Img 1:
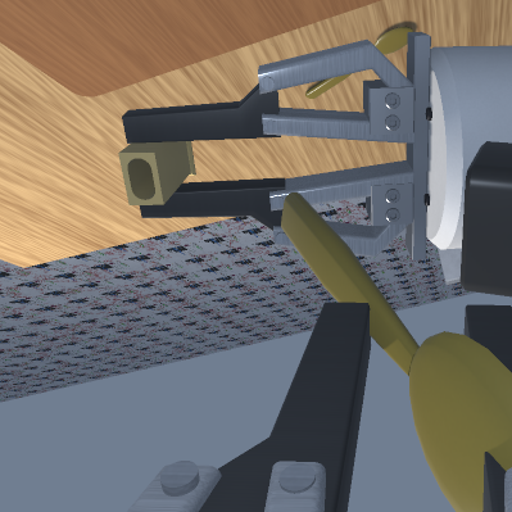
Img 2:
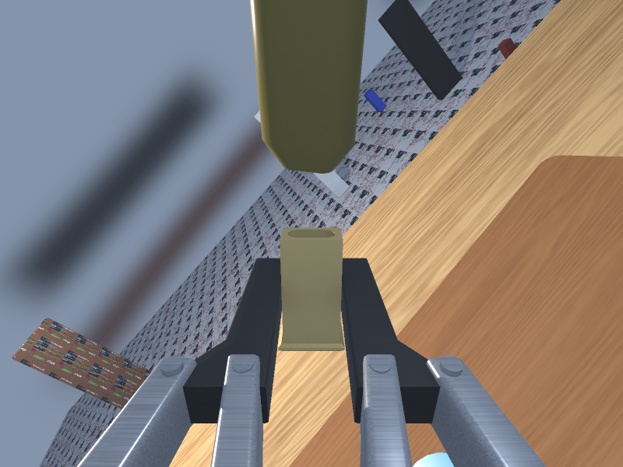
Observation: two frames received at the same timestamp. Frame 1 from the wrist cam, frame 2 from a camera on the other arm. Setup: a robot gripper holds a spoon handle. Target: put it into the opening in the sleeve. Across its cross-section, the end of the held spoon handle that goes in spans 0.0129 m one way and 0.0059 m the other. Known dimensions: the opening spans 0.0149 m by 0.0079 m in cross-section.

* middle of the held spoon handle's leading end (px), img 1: (288, 208)
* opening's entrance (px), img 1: (141, 179)
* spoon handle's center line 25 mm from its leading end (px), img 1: (313, 239)
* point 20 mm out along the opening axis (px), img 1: (119, 200)
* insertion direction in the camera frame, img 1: [-0.07, -0.42, 0.90]
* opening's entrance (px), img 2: (311, 233)
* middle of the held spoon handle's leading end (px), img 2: (308, 165)
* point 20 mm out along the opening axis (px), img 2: (311, 169)
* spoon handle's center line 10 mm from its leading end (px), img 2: (307, 95)
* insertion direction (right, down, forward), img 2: [0.00, 0.94, 0.33]
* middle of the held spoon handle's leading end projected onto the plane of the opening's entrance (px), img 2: (308, 334)
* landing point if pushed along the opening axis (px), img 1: (297, 178)
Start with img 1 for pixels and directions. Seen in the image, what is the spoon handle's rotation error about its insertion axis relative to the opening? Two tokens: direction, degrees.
clockwise 13
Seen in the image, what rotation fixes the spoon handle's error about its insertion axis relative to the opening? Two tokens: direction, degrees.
anticlockwise 13
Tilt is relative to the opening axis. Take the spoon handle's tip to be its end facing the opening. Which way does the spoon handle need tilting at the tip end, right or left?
Right
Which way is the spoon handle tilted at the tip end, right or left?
Left
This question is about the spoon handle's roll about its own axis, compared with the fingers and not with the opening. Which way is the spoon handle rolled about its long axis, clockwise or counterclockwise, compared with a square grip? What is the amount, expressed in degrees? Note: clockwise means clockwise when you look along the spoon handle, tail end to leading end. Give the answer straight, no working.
13° clockwise
